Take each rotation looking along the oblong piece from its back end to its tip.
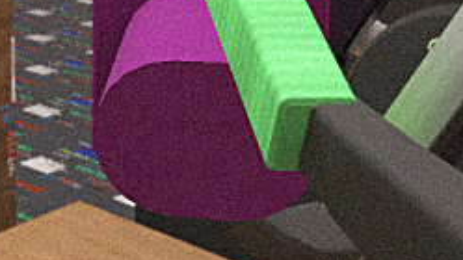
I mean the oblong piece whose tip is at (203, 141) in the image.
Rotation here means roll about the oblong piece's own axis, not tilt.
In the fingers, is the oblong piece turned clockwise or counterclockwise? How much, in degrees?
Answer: Clockwise, 30°
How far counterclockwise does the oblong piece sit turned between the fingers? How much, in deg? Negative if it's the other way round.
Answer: -30
